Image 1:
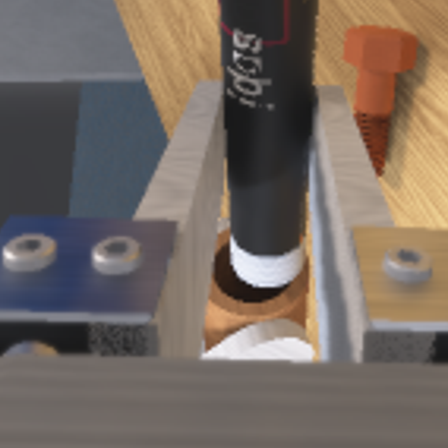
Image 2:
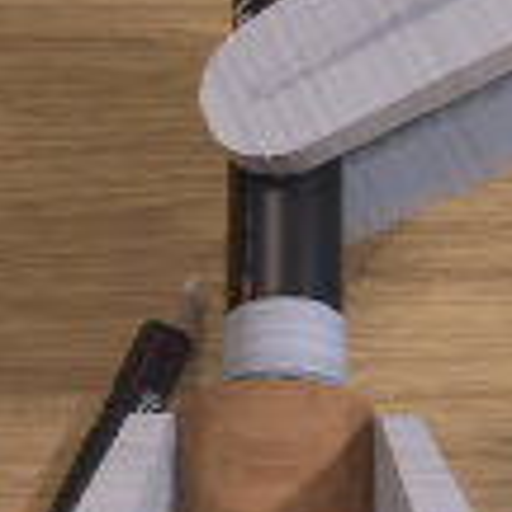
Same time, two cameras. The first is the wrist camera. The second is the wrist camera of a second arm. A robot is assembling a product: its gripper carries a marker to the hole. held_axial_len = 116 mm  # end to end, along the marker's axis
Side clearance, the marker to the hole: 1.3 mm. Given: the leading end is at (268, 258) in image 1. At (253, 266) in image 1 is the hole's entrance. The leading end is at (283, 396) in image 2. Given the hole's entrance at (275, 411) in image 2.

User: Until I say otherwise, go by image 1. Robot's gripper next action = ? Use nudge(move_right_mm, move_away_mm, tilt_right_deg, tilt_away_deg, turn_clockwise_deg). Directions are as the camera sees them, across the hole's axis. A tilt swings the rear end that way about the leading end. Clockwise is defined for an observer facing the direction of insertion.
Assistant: nudge(-3.3, 0.2, 0, 0, 0)
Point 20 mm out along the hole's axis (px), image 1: (252, 210)
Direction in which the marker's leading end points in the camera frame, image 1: [-0.02, 0.76, 0.65]
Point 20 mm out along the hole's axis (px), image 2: (276, 274)
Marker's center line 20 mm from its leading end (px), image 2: (284, 263)
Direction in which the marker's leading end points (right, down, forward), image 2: [0.00, 0.96, -0.29]
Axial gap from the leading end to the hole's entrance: 3.3 mm
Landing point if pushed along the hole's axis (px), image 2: (283, 419)
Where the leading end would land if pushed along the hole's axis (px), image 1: (268, 267)

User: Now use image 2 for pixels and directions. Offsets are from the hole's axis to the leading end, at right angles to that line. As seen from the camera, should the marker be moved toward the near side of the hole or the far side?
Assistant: near

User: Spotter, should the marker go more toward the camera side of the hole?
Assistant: Yes
